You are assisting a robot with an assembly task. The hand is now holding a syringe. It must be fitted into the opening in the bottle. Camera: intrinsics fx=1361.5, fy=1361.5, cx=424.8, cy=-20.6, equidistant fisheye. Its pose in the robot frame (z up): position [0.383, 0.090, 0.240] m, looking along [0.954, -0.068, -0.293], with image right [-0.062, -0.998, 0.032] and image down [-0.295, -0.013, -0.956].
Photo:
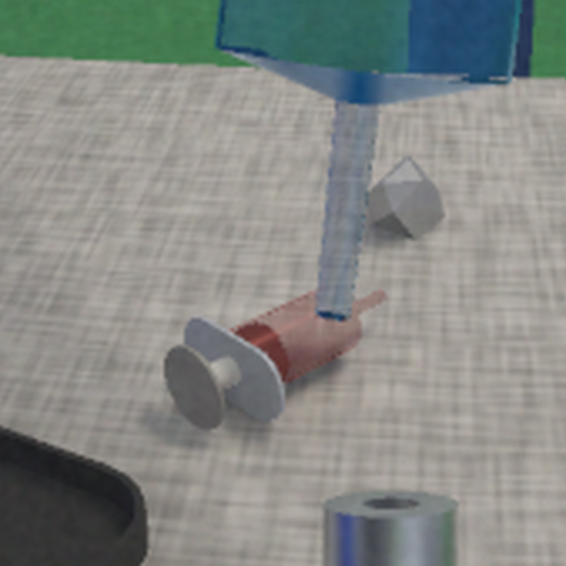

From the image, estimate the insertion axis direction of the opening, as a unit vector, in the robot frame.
[-0.46, 0.00, -0.89]

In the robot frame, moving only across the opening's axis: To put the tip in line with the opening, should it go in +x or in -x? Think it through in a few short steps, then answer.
Move right ≈ 4.7 mm, along [-0.02, -1.00, 0.01]
Move away from the camera ≈ 3.3 mm, along [0.89, -0.02, -0.46]
x: 4.7 × -0.02 + 3.3 × 0.89 = 2.8 mm
=> +x

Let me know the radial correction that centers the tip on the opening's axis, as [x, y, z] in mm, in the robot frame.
[2.8, -4.8, -1.5]

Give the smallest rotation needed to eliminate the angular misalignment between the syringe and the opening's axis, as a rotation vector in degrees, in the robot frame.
[-6, 9, 3]

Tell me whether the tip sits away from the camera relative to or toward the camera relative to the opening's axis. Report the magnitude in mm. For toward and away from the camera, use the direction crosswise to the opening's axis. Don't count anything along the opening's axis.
toward, 3.3 mm

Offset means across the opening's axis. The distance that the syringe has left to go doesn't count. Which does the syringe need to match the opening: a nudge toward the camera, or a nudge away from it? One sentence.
It needs a nudge away from the camera.

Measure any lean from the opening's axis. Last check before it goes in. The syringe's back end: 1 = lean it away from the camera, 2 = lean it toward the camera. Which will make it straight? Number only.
1

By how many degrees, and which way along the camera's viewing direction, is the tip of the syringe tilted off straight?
9° away from the camera

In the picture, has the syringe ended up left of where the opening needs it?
Yes

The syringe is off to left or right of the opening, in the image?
Left
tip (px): (332, 316)
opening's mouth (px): (390, 503)
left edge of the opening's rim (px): (361, 503)
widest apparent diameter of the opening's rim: 58 px
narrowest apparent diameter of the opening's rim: 11 px
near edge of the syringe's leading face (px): (331, 320)
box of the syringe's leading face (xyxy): [314, 311, 350, 320]
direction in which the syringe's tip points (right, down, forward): [-0.12, 0.99, -0.03]
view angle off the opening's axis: 78 deg

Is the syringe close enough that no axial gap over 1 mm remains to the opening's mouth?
no
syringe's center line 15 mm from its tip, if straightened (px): (333, 129)
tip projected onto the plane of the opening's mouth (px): (332, 511)
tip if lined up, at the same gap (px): (390, 313)
